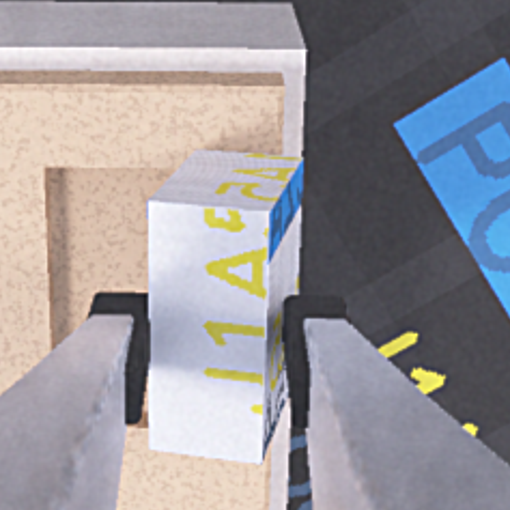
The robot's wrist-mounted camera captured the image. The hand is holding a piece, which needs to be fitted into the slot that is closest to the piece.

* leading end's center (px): [246, 268]
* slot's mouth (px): [124, 303]
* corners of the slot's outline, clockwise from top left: [43, 166], [201, 168], [198, 429], [53, 425]
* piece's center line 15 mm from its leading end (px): [222, 308]
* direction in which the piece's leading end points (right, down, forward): [0.26, -0.35, 0.90]
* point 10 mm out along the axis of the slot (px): [118, 331]
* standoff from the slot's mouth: 0.28 cm
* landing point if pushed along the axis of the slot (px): [246, 261]
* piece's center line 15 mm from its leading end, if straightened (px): [248, 310]
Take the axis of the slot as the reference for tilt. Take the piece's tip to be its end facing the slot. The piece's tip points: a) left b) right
b
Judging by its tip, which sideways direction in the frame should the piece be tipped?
Left
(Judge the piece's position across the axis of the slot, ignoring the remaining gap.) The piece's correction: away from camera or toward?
Away from the camera.
